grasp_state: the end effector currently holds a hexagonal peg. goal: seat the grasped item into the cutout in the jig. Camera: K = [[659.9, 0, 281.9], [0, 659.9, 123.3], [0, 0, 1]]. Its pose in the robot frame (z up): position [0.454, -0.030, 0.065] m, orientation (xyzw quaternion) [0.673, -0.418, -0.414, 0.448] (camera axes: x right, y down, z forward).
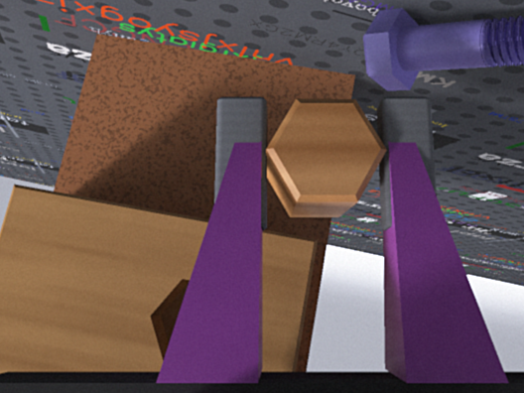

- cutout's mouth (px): (196, 324)
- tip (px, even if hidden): (313, 175)
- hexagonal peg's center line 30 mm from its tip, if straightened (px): (315, 141)
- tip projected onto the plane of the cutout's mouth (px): (313, 184)

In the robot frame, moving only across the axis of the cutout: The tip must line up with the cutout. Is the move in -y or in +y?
+y

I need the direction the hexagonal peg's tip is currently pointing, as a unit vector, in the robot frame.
[-0.96, -0.28, -0.03]

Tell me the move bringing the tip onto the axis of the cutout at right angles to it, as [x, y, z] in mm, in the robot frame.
[-6.8, 18.4, 34.7]

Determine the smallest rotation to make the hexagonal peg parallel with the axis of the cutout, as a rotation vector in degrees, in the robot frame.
[-1, 2, 4]

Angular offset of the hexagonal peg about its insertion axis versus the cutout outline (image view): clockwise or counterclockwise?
counterclockwise

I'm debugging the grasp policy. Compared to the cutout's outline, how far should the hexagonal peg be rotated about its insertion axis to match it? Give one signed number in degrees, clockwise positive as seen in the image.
10°

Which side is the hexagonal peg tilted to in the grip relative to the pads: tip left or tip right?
left

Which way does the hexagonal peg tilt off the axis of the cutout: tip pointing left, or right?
left

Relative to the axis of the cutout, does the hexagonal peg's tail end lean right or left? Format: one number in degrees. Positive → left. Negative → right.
-4

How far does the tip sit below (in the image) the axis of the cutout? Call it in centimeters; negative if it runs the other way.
-3.06

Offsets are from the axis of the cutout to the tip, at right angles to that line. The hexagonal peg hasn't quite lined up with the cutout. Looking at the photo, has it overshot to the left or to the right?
It has overshot to the right.

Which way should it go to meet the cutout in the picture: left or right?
Left

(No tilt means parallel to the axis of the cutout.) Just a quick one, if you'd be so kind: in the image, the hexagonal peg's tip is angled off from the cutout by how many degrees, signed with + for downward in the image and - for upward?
-2°

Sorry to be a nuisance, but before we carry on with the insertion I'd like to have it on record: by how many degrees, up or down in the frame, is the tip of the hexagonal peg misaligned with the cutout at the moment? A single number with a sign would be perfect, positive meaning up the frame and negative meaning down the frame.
+2°
